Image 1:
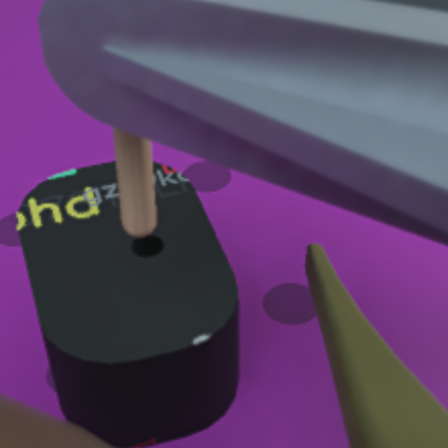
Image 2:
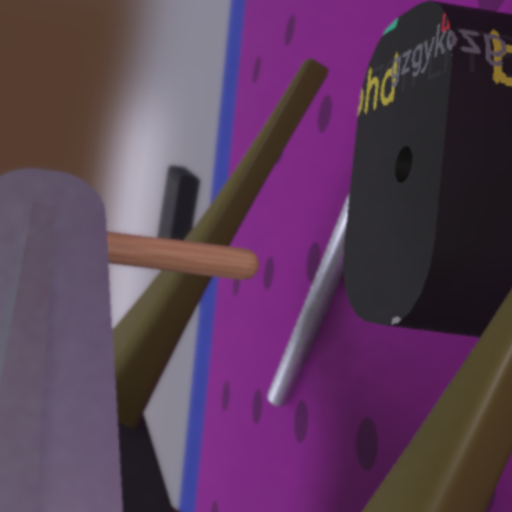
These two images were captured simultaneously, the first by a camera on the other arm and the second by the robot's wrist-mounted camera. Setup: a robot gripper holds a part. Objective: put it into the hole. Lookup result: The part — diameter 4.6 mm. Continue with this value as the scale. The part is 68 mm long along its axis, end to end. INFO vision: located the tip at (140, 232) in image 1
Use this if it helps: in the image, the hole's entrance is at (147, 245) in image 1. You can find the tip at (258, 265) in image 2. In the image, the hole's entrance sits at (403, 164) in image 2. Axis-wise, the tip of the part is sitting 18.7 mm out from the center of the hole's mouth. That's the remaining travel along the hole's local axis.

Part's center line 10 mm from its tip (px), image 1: (135, 174)
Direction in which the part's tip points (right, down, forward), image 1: [0.02, 0.68, 0.73]
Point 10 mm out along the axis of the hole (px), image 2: (337, 154)
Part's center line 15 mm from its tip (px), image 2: (157, 253)
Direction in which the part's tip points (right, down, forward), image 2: [0.99, 0.13, 0.10]
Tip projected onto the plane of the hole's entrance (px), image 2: (380, 282)
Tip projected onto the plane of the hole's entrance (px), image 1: (150, 325)
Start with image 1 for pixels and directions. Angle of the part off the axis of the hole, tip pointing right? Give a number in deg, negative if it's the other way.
-1
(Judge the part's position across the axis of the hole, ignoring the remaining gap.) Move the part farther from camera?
Yes
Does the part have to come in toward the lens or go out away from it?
out
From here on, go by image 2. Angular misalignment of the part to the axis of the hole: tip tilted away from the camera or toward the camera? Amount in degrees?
Away, 1°
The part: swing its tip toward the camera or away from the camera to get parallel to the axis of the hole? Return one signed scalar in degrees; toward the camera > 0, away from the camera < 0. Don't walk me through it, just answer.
1
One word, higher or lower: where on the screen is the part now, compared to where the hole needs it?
lower
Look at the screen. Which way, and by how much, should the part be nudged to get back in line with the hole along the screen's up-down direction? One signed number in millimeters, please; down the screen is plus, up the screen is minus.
-18 mm
